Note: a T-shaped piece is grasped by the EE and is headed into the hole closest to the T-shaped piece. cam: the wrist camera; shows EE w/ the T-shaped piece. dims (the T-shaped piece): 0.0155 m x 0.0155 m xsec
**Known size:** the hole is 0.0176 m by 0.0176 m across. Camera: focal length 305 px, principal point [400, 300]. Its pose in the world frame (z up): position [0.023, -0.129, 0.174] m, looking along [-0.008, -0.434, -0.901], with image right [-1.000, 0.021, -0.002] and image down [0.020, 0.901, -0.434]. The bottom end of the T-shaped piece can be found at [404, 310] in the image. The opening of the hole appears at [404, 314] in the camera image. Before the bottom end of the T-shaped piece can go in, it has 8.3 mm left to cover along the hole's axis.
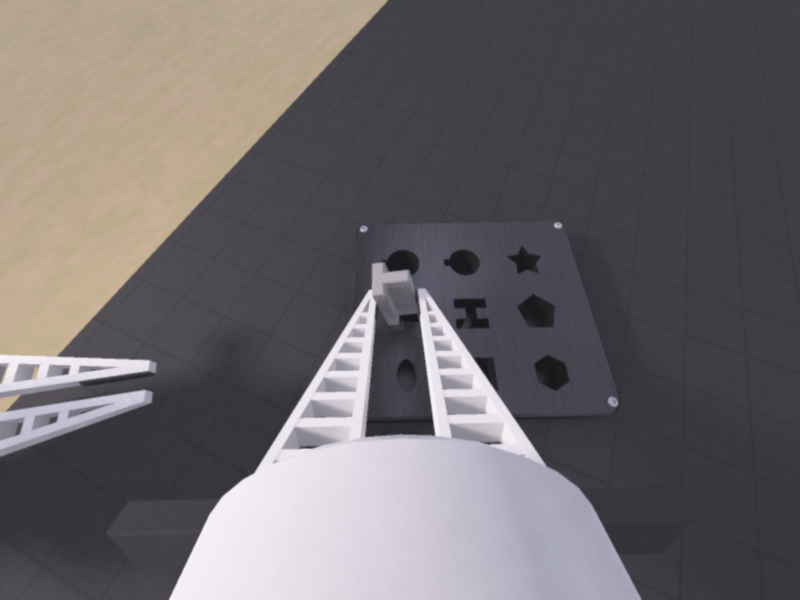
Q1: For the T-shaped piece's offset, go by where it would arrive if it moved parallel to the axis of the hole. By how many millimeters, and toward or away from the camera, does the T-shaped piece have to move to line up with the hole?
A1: 1.2 mm away from the camera.

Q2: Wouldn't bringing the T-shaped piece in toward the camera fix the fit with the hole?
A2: No

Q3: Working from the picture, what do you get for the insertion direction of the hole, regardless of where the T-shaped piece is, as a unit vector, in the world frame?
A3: [0.00, 0.00, -1.00]

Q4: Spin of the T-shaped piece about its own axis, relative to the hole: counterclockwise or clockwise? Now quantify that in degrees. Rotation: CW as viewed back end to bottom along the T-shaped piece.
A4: 0°

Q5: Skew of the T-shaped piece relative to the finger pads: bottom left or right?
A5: right

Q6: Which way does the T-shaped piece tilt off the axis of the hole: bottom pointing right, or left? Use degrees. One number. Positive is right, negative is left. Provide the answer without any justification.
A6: +10

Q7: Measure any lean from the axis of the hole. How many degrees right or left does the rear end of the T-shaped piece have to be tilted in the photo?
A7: 10° right.

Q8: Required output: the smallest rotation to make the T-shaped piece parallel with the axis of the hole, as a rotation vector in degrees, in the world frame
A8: [0, -10, 0]

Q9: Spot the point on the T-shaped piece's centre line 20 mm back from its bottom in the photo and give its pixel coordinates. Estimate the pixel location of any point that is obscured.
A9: [396, 292]

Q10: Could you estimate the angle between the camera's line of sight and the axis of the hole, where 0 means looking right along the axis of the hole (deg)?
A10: 23°

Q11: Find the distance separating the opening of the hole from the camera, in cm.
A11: 16.4 cm

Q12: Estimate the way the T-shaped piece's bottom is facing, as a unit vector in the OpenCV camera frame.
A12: [0.17, 0.43, 0.89]

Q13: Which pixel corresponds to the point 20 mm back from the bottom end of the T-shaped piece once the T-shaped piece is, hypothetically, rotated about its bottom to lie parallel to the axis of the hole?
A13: [404, 292]

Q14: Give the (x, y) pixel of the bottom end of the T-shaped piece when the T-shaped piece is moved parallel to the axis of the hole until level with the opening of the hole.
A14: [403, 316]
